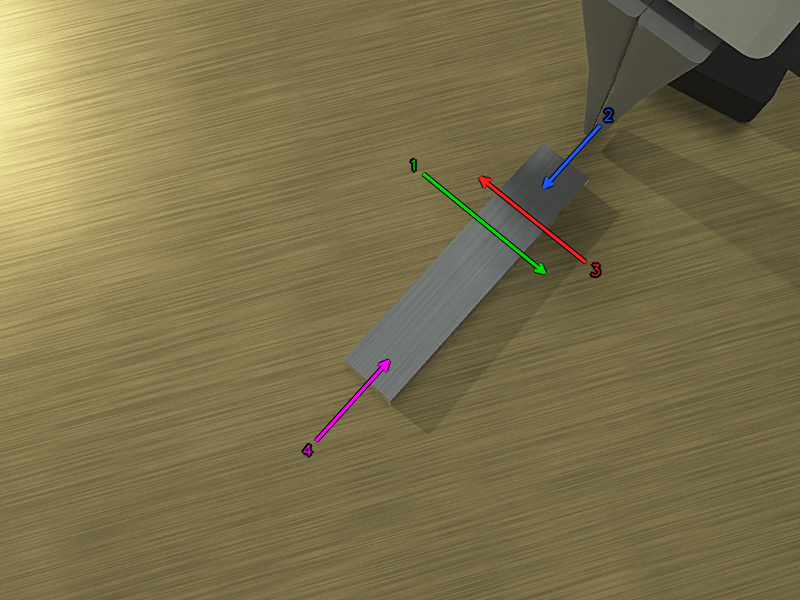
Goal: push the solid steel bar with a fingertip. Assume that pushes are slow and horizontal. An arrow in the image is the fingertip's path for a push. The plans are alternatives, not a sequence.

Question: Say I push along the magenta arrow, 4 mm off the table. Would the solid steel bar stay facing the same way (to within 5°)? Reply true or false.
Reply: true

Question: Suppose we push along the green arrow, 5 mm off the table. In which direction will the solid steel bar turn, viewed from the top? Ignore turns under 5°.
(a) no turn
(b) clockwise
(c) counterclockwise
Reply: b
